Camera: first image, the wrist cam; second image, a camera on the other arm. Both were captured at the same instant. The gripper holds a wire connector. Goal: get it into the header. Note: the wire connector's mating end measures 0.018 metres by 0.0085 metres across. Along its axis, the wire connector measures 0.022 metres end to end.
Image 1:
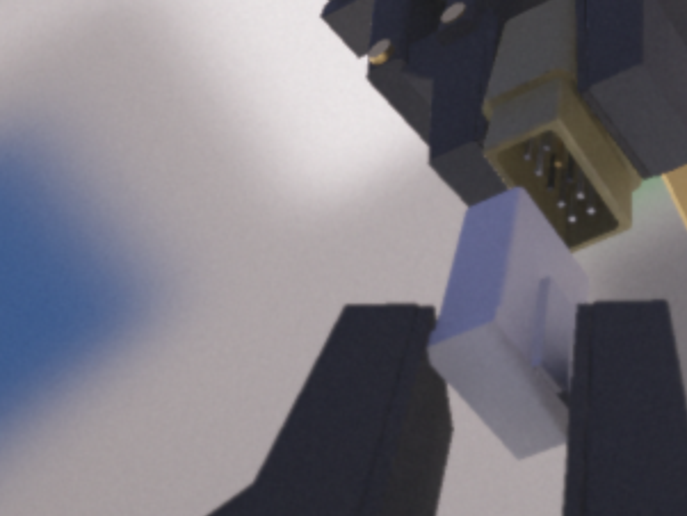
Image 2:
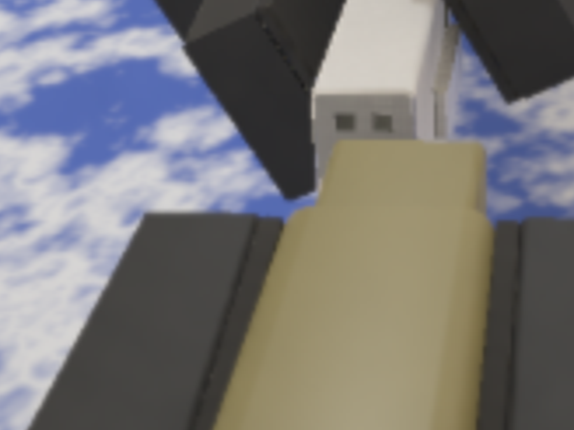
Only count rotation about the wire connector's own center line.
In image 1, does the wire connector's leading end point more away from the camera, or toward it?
away
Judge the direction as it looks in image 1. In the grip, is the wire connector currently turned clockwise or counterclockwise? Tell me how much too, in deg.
counterclockwise, 27°
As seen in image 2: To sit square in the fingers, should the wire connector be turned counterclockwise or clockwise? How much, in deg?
counterclockwise, 27°
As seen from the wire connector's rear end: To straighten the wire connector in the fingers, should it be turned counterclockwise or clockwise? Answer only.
clockwise
